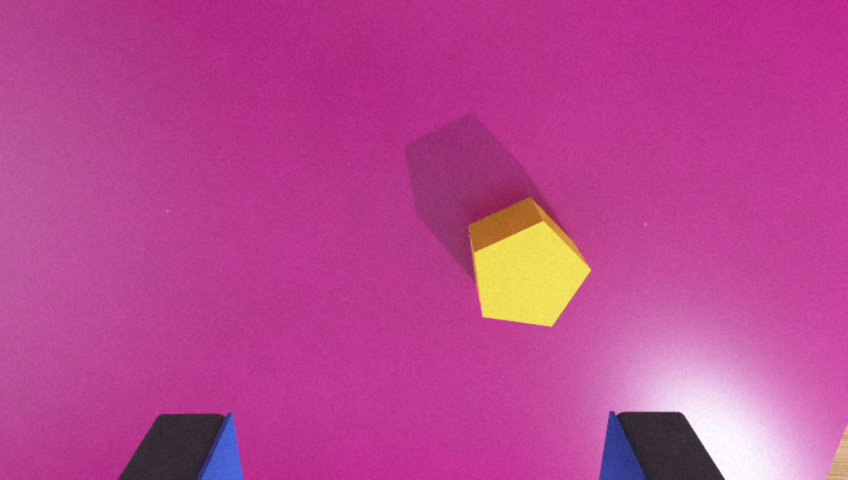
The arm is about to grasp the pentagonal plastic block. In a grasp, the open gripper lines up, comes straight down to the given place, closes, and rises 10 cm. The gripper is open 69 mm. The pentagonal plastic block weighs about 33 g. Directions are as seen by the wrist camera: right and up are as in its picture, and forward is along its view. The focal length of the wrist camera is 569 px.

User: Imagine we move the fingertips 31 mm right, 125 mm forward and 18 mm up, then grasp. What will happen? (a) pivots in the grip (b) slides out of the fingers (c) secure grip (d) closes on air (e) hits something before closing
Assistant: c

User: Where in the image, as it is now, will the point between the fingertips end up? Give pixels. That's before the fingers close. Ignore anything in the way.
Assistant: (497, 295)

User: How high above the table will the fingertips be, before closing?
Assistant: 15 mm

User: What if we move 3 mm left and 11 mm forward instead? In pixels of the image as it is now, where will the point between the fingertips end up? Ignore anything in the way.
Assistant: (409, 434)

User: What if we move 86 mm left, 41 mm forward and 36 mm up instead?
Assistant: (92, 258)
